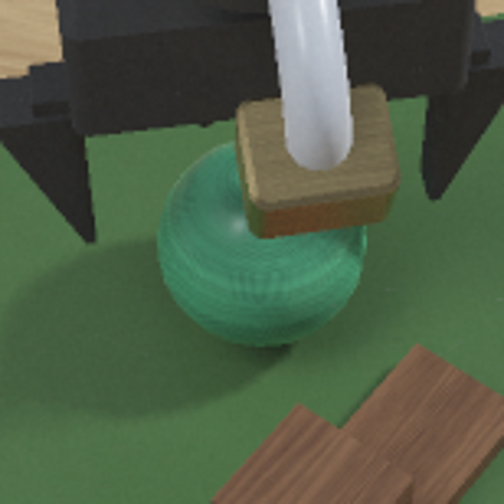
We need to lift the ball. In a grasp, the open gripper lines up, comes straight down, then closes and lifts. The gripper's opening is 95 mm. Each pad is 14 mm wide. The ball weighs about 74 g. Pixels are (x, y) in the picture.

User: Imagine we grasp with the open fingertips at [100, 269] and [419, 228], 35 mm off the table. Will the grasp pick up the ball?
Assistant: Yes.
